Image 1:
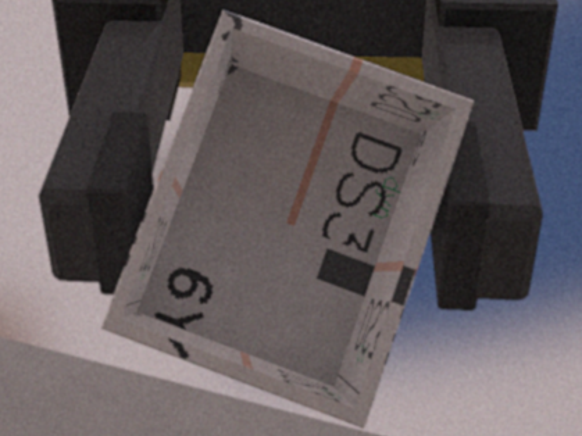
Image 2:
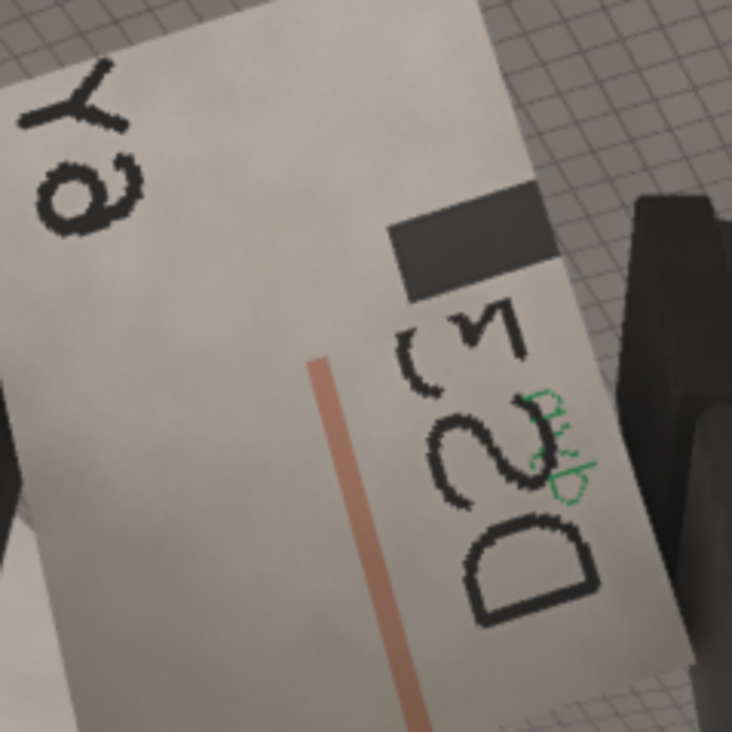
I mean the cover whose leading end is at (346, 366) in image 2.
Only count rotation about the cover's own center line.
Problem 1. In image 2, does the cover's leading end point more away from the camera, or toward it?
away
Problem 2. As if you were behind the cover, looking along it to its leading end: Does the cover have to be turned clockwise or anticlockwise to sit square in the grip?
clockwise
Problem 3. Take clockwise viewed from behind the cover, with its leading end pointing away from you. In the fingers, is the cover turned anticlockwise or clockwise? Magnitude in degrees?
anticlockwise, 18°
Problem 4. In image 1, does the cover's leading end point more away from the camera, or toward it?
toward
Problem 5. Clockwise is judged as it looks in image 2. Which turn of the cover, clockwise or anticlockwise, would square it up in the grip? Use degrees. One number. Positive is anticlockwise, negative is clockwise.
-18
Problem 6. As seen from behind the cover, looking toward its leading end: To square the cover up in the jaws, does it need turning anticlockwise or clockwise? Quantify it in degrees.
clockwise, 18°
